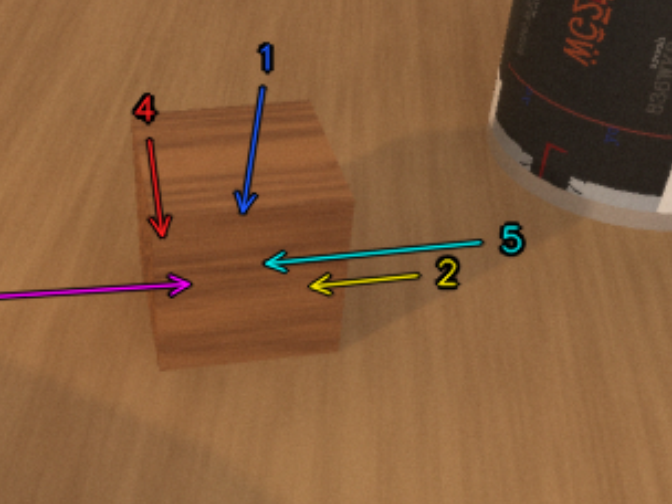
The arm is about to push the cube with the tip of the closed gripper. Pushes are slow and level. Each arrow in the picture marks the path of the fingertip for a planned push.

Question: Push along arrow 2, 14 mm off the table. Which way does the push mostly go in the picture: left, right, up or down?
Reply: left

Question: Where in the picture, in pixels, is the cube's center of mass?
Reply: [235, 234]

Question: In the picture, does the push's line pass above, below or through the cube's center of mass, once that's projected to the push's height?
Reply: Below it

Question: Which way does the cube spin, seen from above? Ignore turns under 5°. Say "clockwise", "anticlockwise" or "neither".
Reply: clockwise
